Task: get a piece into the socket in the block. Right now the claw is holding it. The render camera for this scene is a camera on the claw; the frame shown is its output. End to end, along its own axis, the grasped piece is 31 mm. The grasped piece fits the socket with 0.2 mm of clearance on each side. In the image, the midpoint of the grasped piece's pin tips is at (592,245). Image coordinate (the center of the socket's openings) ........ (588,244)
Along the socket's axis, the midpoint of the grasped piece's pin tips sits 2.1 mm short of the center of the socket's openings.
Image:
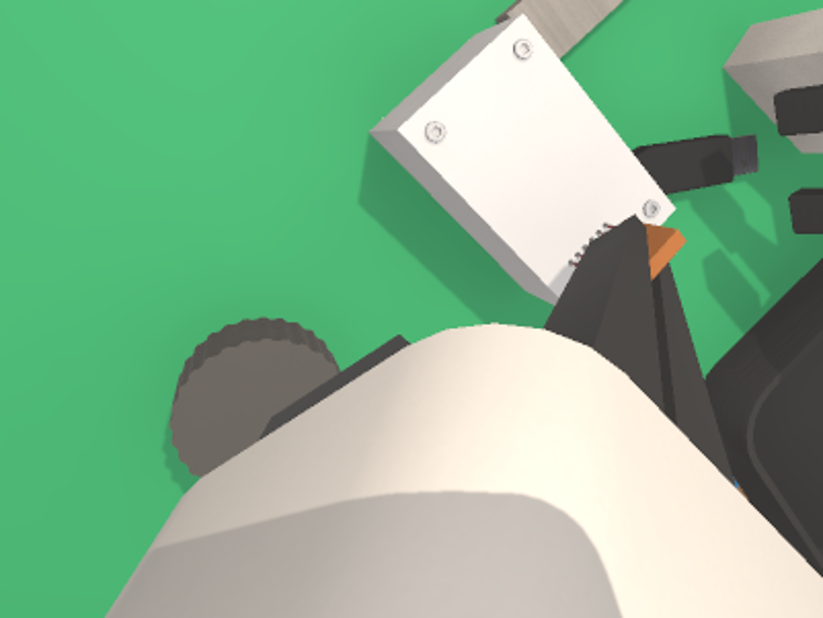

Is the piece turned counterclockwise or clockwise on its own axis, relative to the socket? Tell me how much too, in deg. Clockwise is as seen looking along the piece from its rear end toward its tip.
0°
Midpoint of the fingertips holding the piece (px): (628,244)
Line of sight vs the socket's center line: 27°
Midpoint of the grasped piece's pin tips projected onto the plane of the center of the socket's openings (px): (588,244)
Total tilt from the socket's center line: 0°
